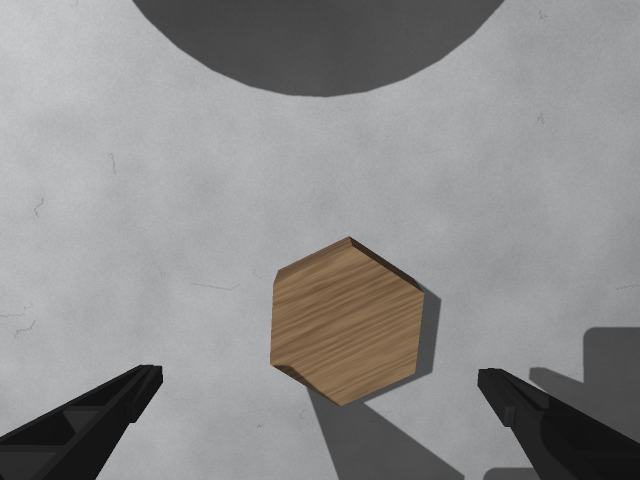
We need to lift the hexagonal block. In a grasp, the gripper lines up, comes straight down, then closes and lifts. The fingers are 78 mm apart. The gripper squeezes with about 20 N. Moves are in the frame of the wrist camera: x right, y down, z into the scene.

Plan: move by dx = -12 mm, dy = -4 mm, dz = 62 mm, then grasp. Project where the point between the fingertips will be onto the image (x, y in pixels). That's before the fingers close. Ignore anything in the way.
(290, 316)

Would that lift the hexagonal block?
No.

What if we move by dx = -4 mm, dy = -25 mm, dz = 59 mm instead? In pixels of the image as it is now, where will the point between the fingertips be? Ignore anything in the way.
(310, 262)

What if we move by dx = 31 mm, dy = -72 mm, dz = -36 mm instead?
(509, 8)

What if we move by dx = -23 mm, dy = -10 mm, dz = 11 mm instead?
(234, 327)

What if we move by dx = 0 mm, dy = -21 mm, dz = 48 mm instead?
(320, 276)

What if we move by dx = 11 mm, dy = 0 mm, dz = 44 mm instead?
(351, 336)

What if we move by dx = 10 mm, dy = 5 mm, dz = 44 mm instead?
(348, 350)

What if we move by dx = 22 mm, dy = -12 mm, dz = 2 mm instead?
(405, 326)

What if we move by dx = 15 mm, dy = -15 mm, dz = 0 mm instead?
(378, 313)
